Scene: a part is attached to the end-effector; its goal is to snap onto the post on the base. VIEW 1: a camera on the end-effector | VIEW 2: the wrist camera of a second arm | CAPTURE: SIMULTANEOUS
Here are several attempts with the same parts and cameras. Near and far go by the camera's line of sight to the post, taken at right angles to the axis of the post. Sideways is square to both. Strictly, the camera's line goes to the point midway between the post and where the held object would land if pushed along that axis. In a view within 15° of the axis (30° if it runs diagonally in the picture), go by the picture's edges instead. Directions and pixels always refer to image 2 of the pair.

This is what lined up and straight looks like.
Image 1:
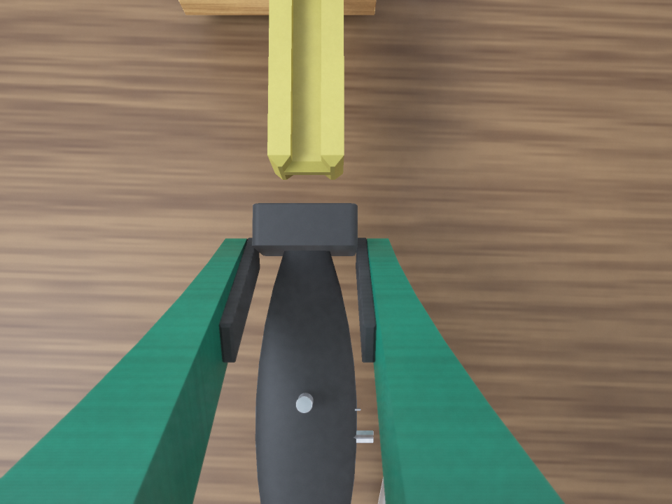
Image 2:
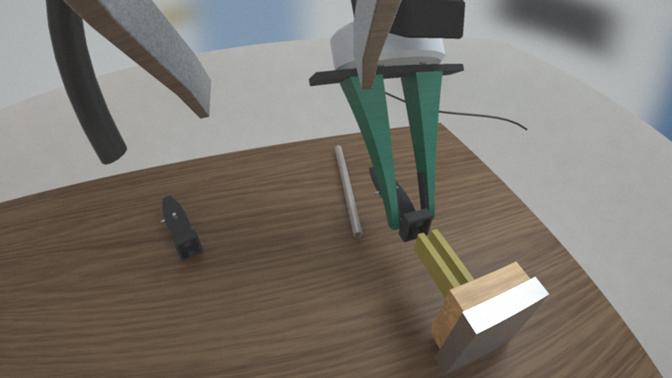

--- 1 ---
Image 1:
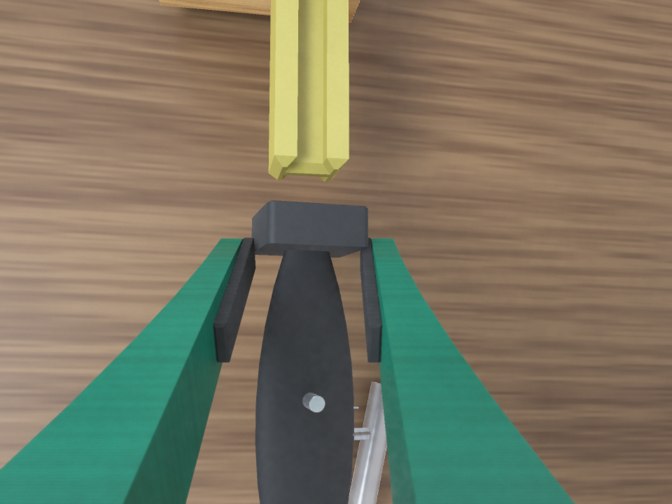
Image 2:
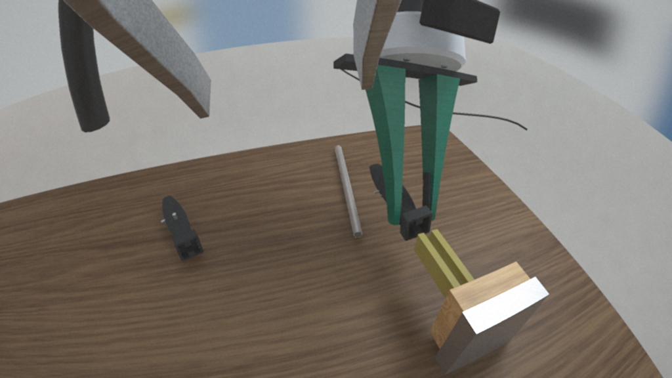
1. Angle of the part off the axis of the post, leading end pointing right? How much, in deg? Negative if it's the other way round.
0
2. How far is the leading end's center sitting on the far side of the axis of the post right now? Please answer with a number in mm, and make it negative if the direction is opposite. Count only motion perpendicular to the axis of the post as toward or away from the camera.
-2
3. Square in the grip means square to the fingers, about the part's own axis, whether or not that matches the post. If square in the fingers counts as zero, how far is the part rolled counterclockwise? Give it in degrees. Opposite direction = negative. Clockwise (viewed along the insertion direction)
-17
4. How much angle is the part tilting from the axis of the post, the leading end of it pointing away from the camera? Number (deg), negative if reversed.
0
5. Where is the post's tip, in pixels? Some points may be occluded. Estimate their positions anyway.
(424, 237)
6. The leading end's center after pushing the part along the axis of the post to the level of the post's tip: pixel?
(424, 235)

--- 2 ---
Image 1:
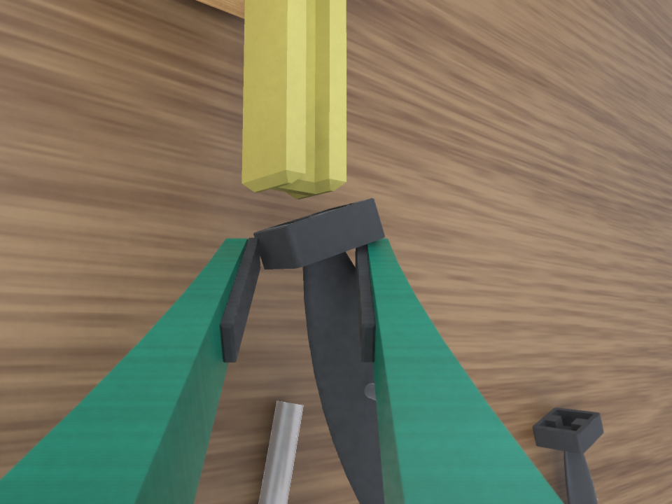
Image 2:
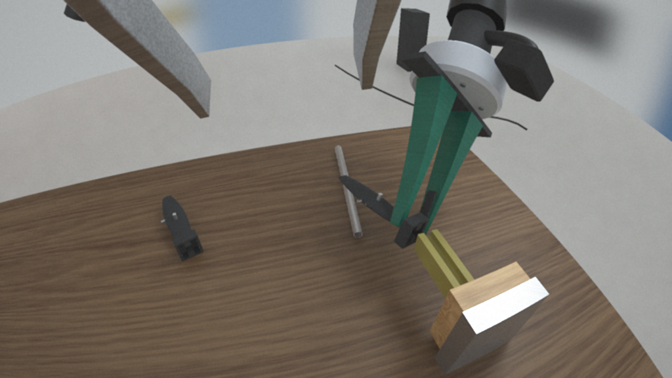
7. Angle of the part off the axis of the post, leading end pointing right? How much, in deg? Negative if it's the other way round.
16
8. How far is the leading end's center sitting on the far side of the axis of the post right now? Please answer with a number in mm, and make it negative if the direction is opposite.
-3
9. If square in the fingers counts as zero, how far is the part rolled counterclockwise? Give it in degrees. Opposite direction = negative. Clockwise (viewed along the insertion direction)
-27
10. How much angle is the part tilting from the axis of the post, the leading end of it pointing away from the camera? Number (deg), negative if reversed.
13
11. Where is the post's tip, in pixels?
(424, 237)
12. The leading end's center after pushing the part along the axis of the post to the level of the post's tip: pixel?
(419, 238)

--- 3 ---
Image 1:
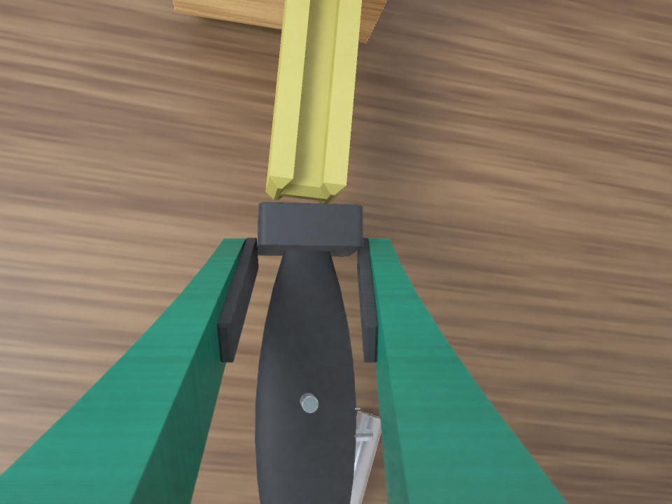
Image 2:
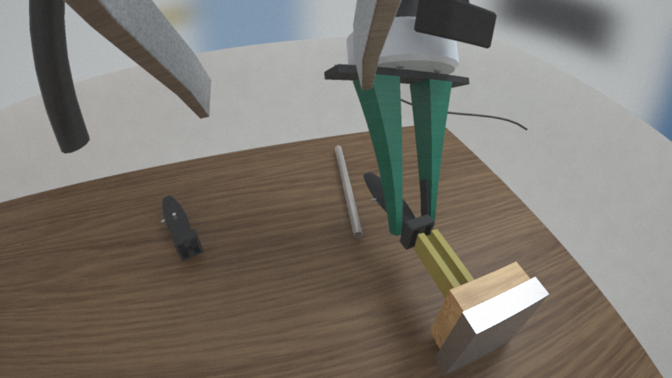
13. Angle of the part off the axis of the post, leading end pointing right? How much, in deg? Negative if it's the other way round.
4
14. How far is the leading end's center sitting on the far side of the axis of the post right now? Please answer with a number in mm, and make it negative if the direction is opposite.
0
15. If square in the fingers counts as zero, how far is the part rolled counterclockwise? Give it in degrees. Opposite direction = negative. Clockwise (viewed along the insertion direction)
-8
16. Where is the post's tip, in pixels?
(424, 237)
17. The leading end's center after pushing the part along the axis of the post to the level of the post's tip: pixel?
(422, 239)
